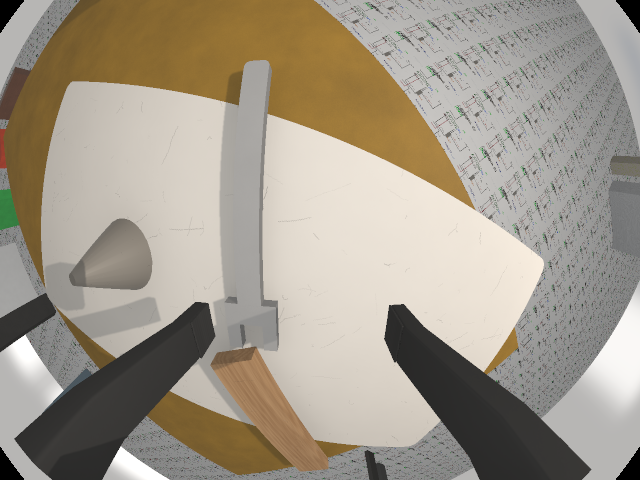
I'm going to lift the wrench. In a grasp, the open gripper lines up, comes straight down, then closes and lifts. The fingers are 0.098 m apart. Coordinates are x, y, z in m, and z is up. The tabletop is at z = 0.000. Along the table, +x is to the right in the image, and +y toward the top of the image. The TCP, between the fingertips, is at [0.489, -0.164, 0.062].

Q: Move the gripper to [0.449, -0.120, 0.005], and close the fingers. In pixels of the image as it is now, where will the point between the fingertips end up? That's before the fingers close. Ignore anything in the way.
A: [247, 227]

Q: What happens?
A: It's held firmly, and lifts cleanly.
